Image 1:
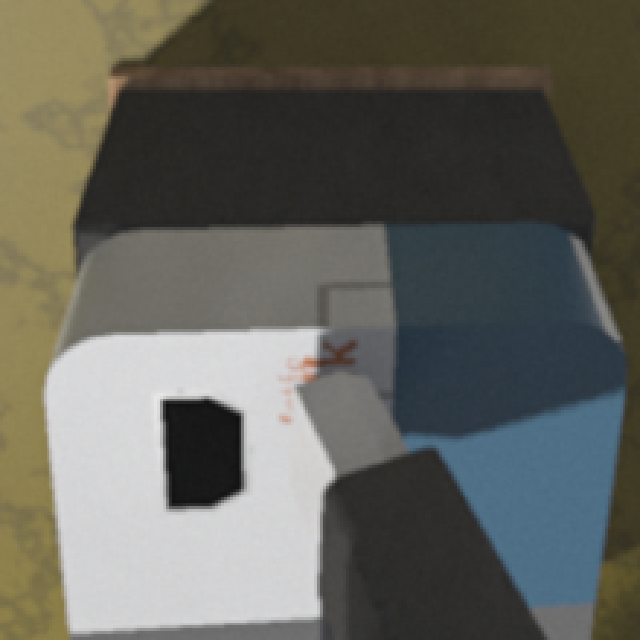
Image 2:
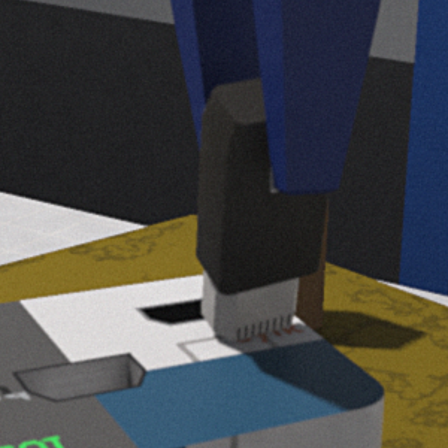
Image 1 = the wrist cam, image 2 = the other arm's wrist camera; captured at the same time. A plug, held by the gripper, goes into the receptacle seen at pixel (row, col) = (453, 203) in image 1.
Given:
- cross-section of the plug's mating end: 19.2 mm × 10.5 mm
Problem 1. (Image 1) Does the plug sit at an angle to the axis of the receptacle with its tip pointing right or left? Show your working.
Tip at [328, 424]
30 mm back along its center line: [425, 621]
If it were straight, that would be at [333, 620]
The difference has a component of 94.8 px right
At about 9.06 px/mm, that's 94.8 / 9.06 = 10.5 mm
Its back end leans asin(10.5 / 30) = 20° that way, so its tip points left
=> Left
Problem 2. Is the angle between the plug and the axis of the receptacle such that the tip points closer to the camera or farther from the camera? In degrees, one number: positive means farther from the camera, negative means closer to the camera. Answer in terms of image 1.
-6
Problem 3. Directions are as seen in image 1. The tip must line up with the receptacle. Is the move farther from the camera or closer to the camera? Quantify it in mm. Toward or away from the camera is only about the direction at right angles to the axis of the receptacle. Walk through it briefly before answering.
Image 1: tip at [328, 424], receptacle at [203, 453]
Image 2: tip at [252, 318], receptacle at [190, 311]
Let g be the gap along the axis, d the offset away from image 1's camera, and s the offset to the right in image 1
s ≈ 16.3 mm
In image 1 it looks -4.2 mm out along the axis: 0.69 g + 0.73 d - 0.05 s = -4.2
In image 2 it looks -1.5 mm out along the axis: 0.92 g - 0.13 d - 0.36 s = -1.5
Solving: g = 3.6 mm, d = -8.0 mm
=> 8.0 mm farther
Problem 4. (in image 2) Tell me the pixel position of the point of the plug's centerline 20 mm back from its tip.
[258, 247]
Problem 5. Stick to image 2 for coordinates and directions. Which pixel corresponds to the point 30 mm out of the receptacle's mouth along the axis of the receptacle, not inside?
[191, 181]
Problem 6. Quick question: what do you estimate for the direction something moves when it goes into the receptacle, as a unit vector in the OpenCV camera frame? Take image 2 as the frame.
[-0.07, 0.93, 0.36]
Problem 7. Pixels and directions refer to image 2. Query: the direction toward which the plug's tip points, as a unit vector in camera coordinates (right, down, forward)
[-0.15, 0.73, 0.66]
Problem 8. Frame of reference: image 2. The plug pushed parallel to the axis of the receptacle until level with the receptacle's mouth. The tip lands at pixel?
[252, 333]
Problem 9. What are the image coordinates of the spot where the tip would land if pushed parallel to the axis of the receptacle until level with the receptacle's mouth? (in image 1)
[328, 406]
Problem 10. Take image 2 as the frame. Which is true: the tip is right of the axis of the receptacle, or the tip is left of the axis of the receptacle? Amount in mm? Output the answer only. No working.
13.5 mm right
